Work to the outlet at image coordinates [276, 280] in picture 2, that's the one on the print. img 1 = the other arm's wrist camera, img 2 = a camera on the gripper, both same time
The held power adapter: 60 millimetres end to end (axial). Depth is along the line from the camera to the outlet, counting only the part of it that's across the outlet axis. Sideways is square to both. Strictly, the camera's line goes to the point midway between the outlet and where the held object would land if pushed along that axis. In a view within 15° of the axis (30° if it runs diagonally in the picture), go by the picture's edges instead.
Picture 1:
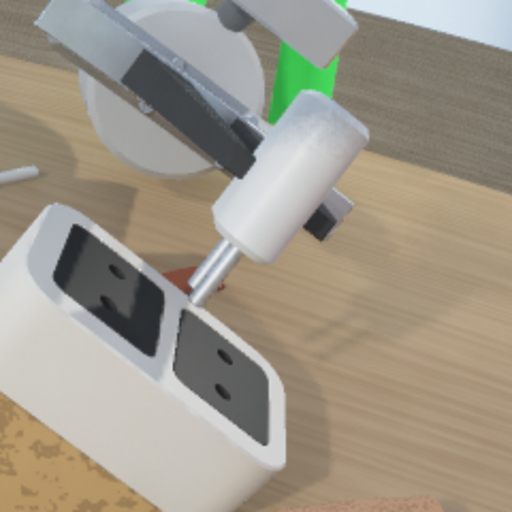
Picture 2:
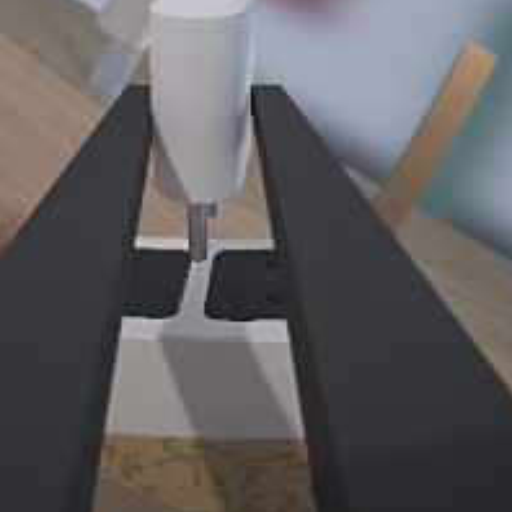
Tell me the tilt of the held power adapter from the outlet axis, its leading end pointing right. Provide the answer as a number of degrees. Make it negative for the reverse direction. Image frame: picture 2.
-2
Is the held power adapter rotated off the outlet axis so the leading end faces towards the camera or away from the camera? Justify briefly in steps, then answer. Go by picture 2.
If it were straight, the held power adapter would be seen about 68° from end-on
It's seen about 56° from end-on
Its rear end leans 68 - 56 = 12° towards the camera, so its leading end points away from the camera
Final answer: Away
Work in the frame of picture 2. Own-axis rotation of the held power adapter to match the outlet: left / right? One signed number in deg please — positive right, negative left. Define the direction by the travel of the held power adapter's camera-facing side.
+5
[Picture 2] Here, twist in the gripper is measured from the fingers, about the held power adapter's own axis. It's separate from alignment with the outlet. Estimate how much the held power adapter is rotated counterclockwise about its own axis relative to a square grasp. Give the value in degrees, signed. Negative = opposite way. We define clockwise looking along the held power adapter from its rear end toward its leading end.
-10
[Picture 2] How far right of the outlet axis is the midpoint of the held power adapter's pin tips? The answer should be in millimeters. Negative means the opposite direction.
-16.9
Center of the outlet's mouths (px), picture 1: (112, 287)
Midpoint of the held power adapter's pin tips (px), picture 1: (193, 295)
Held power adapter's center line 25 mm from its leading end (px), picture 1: (254, 218)
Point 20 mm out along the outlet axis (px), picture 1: (162, 232)
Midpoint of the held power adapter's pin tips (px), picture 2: (205, 234)
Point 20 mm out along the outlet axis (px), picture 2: (277, 204)
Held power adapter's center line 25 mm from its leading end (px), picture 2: (205, 142)
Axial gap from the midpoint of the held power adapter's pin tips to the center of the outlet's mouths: 12.1 mm
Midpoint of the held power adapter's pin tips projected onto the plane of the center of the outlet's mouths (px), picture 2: (206, 279)
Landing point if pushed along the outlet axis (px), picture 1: (163, 327)
